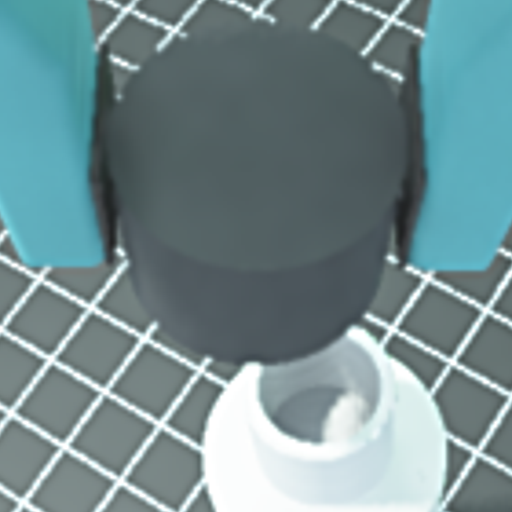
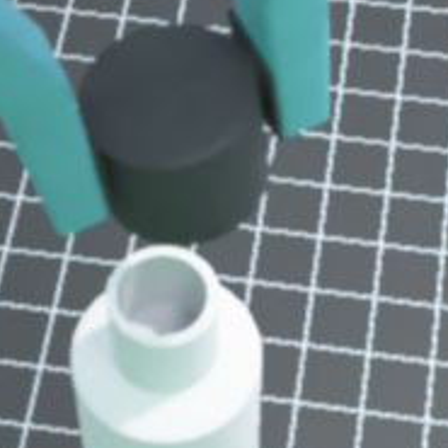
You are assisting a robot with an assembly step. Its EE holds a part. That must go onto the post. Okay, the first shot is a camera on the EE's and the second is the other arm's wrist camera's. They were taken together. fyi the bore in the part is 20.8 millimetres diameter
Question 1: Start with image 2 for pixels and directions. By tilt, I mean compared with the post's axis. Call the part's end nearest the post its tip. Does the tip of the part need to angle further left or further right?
Further left

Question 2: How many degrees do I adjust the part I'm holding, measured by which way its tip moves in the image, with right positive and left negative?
-6°

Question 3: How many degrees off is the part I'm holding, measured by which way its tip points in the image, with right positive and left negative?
6°

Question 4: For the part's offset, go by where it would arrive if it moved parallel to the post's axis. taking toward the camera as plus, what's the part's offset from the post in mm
-1.6 mm

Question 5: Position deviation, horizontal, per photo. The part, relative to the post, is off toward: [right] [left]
Right
